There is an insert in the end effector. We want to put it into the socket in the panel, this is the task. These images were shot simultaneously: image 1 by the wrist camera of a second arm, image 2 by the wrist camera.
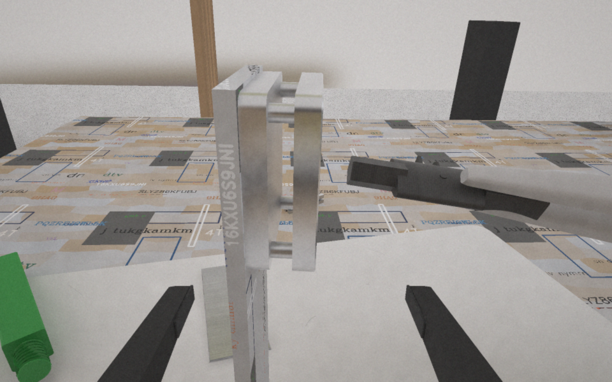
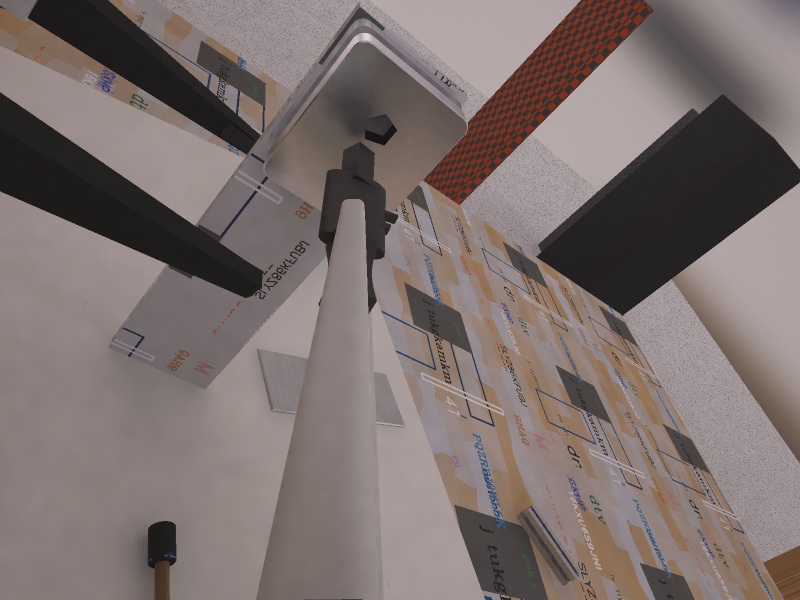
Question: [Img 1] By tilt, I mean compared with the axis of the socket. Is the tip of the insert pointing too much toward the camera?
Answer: Yes
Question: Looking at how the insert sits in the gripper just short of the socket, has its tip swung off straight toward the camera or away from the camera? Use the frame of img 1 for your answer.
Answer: Its tip has swung 4° toward the camera.
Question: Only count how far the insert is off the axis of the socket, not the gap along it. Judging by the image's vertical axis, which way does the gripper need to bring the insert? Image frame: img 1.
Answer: Up
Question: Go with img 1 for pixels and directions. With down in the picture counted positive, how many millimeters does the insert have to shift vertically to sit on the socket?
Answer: -7.4 mm
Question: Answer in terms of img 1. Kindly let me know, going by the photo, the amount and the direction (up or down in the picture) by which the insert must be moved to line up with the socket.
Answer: Up, 7.4 mm
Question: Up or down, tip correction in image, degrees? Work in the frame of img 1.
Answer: Down 7°
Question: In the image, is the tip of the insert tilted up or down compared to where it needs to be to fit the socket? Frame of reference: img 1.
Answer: up
